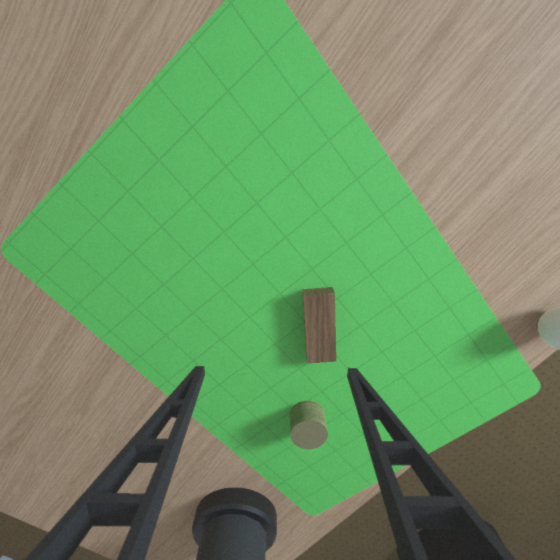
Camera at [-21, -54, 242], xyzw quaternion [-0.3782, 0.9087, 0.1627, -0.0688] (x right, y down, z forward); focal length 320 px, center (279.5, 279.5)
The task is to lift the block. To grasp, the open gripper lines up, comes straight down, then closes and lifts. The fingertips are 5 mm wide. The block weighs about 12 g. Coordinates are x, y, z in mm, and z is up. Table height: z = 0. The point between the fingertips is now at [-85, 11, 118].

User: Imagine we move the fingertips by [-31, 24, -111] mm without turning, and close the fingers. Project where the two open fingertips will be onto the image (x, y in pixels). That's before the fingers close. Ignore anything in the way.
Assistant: [243, 327] and [322, 328]

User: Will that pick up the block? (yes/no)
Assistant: no
